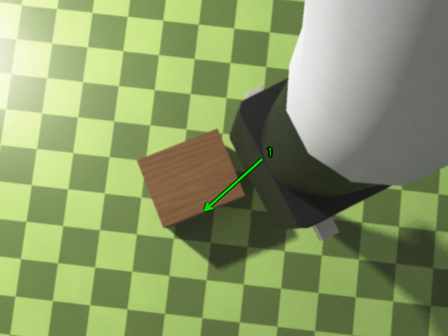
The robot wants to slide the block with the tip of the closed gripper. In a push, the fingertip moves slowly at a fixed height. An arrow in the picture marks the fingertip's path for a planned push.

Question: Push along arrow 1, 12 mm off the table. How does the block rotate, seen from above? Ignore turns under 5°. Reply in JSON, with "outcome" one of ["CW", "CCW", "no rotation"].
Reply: {"outcome": "CW"}
